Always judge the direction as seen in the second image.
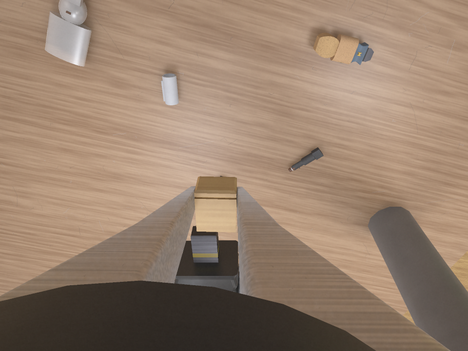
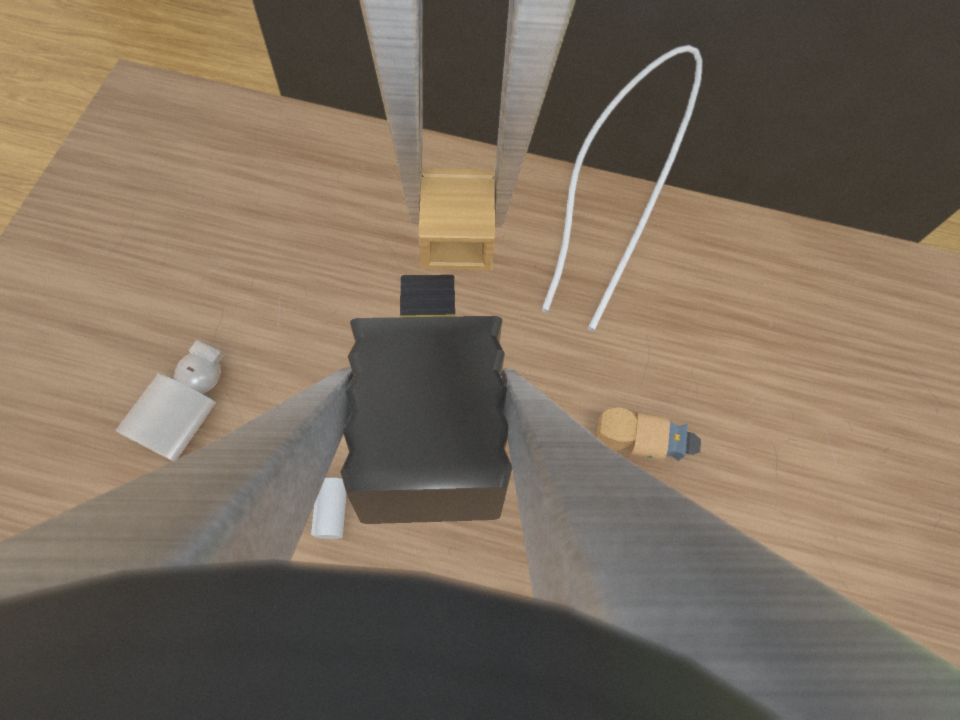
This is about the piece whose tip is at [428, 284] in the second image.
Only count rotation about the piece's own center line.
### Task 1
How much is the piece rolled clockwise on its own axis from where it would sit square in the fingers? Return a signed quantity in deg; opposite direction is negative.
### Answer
0
